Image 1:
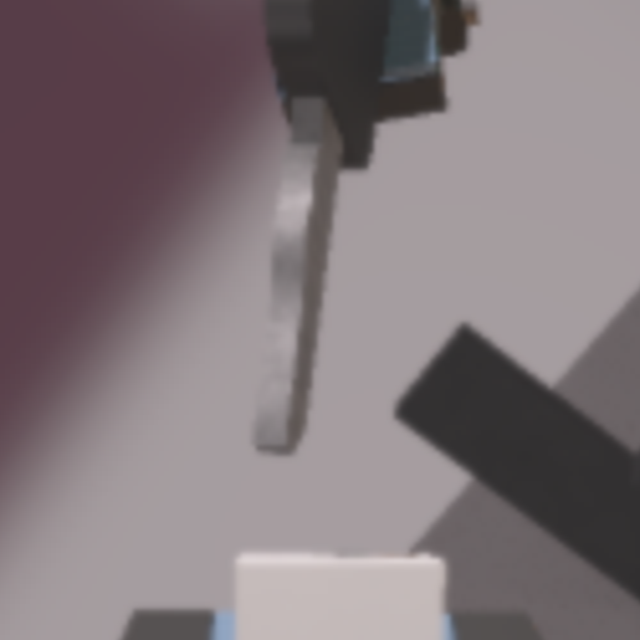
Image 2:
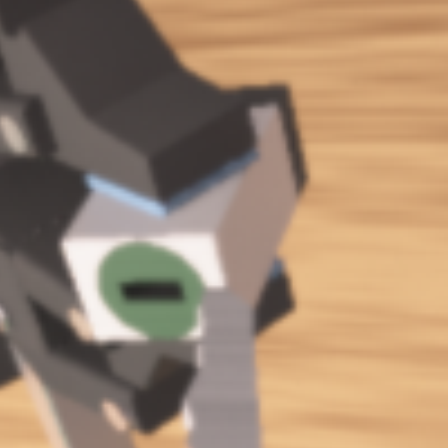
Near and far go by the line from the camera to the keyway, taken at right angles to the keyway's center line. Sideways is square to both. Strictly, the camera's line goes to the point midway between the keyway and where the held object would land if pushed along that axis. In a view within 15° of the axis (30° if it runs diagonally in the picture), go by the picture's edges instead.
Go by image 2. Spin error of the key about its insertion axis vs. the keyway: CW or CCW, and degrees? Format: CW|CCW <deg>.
CW 17

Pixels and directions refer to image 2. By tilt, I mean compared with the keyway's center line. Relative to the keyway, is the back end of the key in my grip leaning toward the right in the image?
Yes

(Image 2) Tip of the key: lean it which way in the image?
Right

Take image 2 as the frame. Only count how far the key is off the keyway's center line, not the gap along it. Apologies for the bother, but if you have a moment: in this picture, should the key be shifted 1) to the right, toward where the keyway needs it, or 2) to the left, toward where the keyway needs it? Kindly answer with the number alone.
2

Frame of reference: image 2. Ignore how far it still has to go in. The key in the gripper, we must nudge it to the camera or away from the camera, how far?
Away from the camera, 9.7 mm.
